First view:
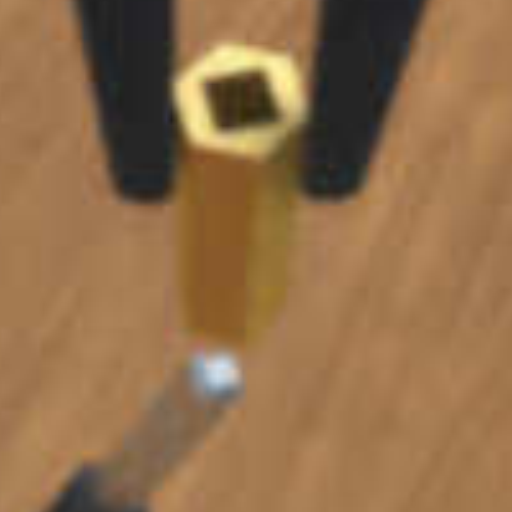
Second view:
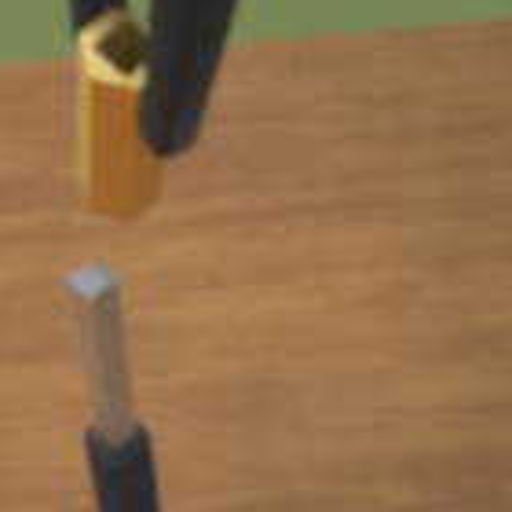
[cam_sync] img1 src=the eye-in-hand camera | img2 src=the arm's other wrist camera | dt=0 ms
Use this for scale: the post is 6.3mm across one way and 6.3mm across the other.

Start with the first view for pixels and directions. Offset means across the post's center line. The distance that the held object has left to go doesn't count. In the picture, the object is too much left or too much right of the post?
Too much left
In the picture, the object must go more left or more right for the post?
More right
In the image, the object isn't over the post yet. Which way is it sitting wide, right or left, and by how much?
Left, 8.8 mm
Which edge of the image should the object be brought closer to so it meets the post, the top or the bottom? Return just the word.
top
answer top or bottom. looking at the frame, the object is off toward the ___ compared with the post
bottom
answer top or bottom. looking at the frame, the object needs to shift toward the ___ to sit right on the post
top
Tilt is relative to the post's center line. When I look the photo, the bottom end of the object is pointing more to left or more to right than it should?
right
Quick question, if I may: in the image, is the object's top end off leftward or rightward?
It is off 18° leftward.
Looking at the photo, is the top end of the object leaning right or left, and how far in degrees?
Left, 18°
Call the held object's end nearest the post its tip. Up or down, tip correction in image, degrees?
Up 2°
